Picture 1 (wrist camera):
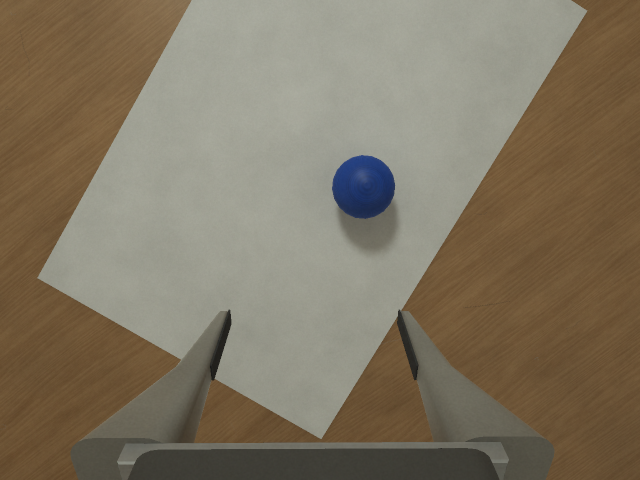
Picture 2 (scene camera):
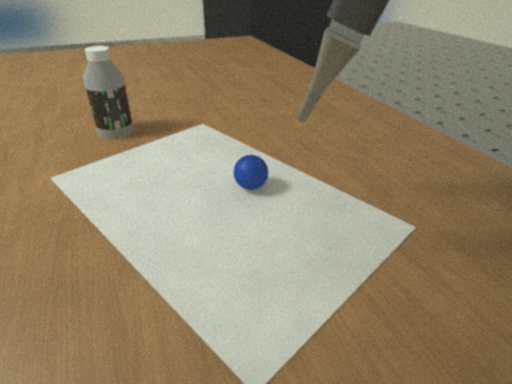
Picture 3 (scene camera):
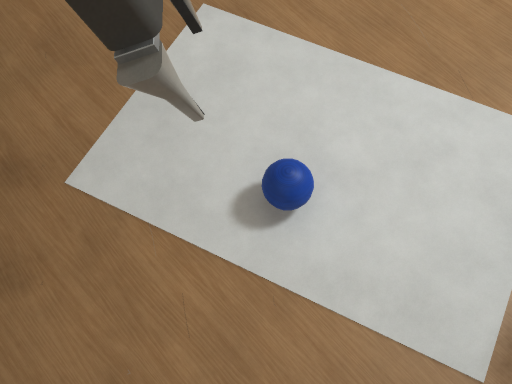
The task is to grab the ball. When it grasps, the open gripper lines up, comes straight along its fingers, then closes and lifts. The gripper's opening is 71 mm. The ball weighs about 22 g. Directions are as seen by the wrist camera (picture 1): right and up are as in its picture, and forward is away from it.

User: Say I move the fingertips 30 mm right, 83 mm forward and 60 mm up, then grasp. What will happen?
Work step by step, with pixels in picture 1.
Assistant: Open fingertips: (307, 195) and (419, 196)
Their height above the table: 34 mm
Way in: clear.
The fingers overlap it by 6 mm from their tips.
They meet a corner or a slope.
That's too steep for friction to hold.
Answer: It slips out of the fingers as they lift.

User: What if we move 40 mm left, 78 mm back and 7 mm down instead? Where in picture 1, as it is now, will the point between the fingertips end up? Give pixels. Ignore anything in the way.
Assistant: (141, 407)

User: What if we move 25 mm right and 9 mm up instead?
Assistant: (372, 296)
